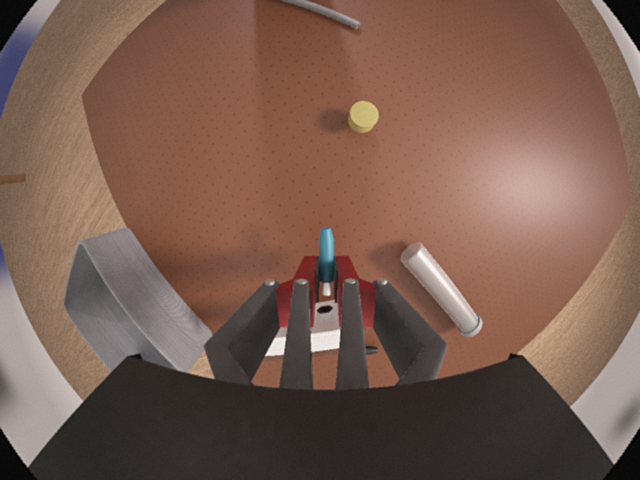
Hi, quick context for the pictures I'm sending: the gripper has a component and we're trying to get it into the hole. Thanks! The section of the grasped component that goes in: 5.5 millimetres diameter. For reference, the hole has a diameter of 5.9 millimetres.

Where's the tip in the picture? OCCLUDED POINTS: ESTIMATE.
(326, 294)
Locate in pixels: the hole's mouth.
(324, 309)
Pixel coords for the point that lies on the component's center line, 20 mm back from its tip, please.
(326, 267)
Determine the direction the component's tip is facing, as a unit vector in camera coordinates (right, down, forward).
[0.02, 0.97, 0.23]
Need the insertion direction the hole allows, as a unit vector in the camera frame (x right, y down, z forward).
[0.20, 0.96, 0.22]
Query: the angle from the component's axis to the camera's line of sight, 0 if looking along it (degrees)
63
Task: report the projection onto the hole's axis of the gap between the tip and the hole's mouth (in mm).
11
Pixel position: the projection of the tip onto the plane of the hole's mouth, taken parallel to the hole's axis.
(329, 308)
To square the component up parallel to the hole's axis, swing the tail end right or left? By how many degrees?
10 degrees left
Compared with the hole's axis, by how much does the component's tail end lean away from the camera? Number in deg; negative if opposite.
-1
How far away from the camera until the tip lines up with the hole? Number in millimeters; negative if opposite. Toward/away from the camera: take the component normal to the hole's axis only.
+1
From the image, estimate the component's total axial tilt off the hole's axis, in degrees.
11
